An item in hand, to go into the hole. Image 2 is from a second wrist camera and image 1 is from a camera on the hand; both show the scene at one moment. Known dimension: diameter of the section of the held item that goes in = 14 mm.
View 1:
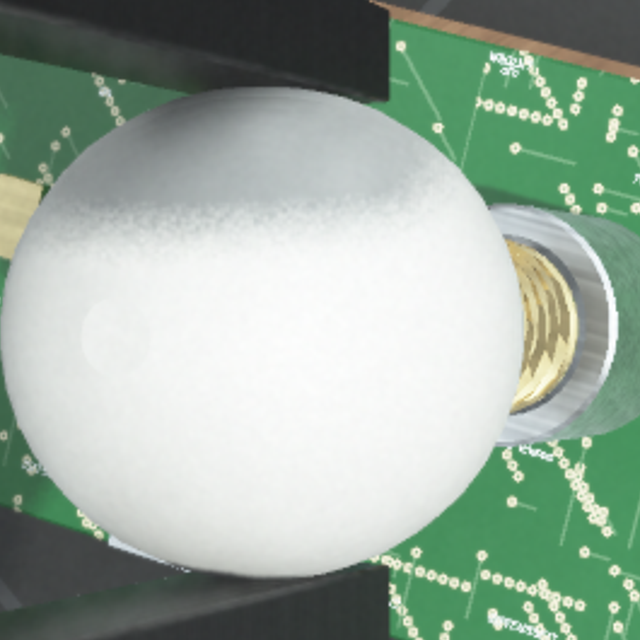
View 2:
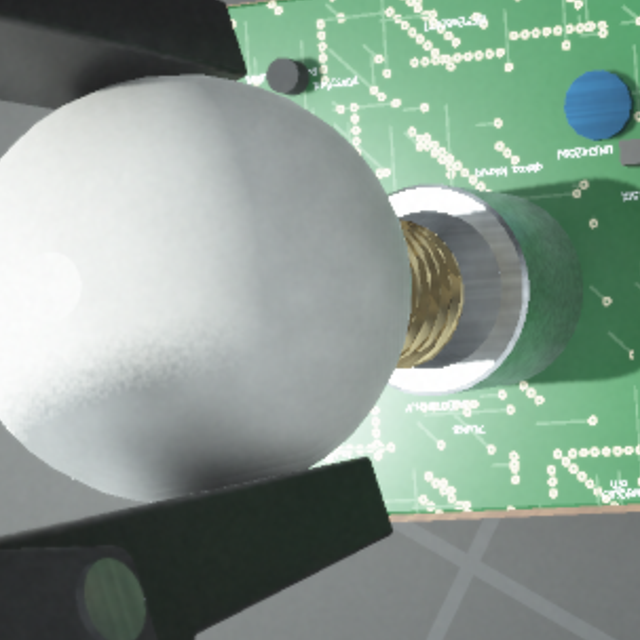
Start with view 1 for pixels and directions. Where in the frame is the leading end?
(501, 326)
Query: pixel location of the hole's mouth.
(501, 325)
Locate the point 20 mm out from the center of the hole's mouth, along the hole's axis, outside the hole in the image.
(374, 324)
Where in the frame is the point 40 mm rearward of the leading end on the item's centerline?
(194, 335)
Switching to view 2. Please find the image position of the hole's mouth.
(427, 289)
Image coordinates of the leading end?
(396, 294)
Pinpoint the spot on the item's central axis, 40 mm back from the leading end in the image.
(121, 288)
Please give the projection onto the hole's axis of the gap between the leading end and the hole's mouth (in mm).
3 mm
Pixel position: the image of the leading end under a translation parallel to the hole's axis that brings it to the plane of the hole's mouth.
(412, 294)
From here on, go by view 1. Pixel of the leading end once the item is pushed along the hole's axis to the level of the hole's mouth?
(518, 326)
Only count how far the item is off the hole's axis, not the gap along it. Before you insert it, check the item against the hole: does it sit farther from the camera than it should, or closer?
Closer
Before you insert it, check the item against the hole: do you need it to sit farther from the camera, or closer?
Farther
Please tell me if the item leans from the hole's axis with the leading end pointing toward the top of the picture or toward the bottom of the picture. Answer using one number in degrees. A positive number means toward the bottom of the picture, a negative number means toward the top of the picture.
-1
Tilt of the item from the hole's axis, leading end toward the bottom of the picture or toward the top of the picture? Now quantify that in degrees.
Up, 1 deg
